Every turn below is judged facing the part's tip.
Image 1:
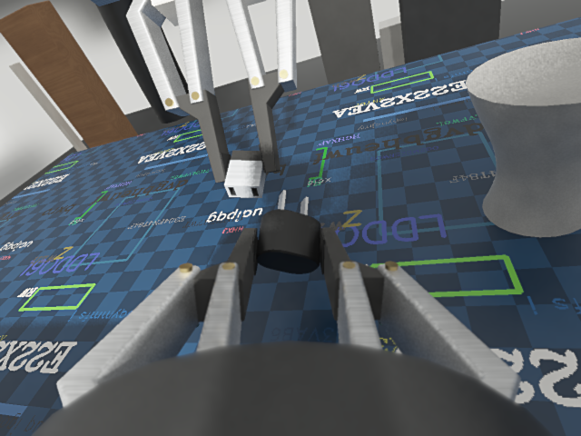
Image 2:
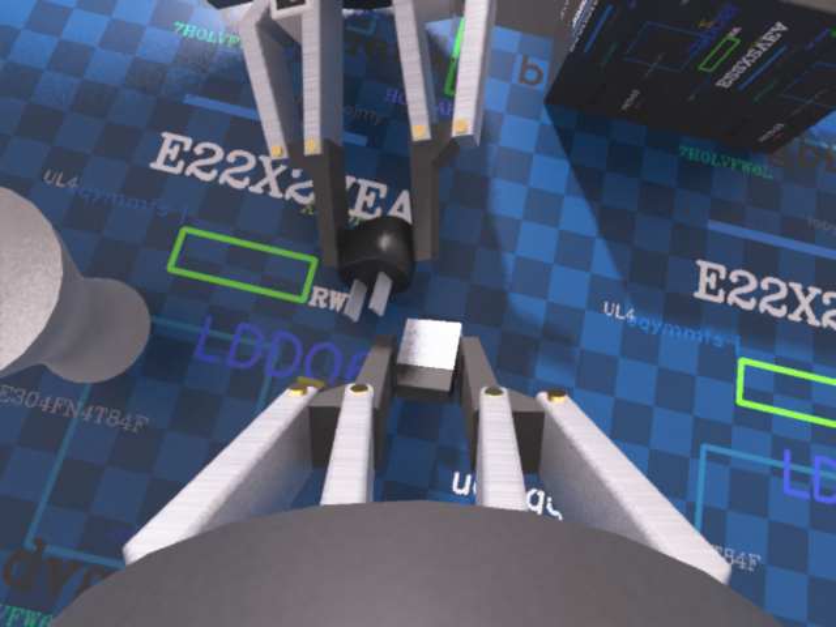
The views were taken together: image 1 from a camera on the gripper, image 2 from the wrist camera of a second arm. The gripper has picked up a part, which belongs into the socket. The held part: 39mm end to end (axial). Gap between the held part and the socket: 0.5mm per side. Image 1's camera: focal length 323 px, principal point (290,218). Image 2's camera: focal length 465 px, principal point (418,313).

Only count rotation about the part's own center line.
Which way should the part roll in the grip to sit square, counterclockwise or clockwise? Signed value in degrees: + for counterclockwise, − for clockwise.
-22
